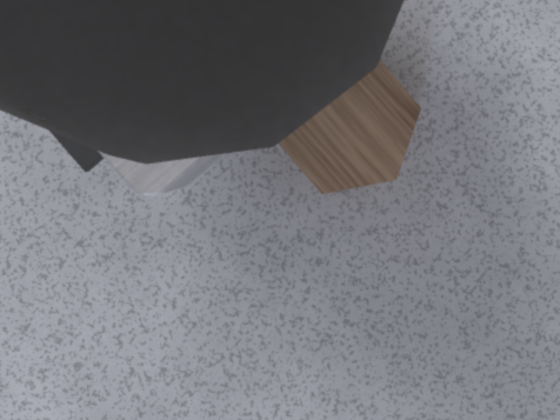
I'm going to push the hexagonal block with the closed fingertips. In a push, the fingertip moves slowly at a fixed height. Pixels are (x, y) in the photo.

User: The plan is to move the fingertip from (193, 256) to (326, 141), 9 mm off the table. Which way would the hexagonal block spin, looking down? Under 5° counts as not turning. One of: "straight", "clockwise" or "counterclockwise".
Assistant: straight
